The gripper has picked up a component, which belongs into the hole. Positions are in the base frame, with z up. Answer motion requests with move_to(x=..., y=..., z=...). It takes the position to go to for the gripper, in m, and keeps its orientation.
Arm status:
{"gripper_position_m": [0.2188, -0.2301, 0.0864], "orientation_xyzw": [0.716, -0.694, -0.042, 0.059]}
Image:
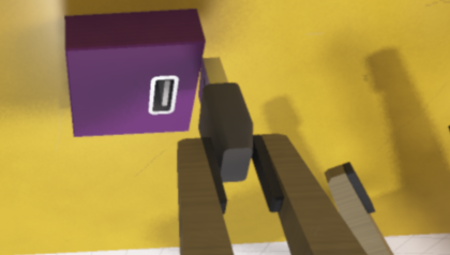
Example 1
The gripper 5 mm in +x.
move_to(x=0.2238, y=-0.2301, z=0.0864)
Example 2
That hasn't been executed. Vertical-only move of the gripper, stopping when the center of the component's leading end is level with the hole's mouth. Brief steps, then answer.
Now at [0.2188, -0.2301, 0.0864]
Move by [0.0000, 0.0000, -0.0026]
x: 0.2188 + 0.0000 = 0.2188
y: -0.2301 + 0.0000 = -0.2301
z: 0.0864 - 0.0026 = 0.0838
Answer: move_to(x=0.2188, y=-0.2301, z=0.0838)
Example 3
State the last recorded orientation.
[0.716, -0.694, -0.042, 0.059]
